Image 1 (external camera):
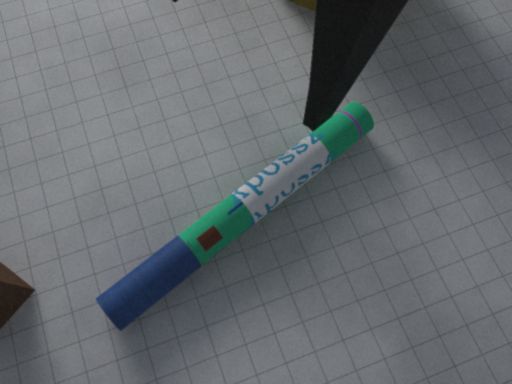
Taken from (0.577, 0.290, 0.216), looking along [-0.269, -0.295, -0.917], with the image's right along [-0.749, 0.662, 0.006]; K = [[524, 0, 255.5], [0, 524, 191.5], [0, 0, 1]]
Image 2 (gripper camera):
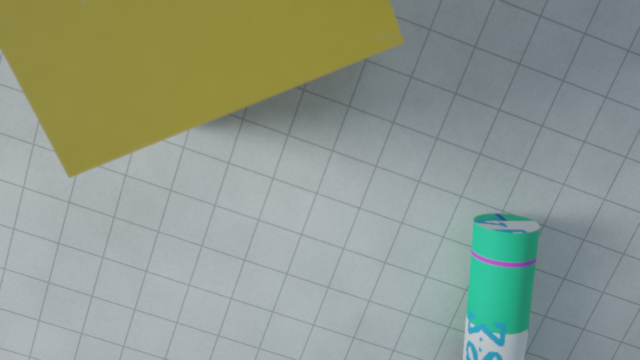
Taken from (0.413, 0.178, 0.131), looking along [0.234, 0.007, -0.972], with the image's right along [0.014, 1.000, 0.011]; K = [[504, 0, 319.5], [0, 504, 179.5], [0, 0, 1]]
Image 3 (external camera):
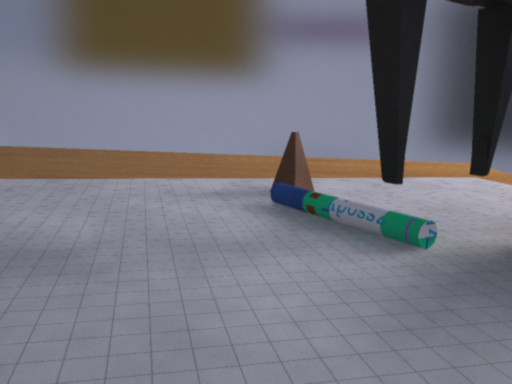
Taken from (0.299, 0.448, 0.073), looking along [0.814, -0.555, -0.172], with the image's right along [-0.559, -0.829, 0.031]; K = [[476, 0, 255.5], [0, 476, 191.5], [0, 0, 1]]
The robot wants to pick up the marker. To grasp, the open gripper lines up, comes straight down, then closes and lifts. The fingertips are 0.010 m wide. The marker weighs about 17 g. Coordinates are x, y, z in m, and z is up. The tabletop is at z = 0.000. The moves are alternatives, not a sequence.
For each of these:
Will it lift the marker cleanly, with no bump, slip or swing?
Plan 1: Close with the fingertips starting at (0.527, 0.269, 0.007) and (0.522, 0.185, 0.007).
Yes
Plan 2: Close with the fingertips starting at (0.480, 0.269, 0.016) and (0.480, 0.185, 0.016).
No
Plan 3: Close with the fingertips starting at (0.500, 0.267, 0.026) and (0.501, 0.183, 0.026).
No
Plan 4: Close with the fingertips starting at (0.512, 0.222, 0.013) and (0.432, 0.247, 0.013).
No
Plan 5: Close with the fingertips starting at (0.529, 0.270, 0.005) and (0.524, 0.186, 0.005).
Yes
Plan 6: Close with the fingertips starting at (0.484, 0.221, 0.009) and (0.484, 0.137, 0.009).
No
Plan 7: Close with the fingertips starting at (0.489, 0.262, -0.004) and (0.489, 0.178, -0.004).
No
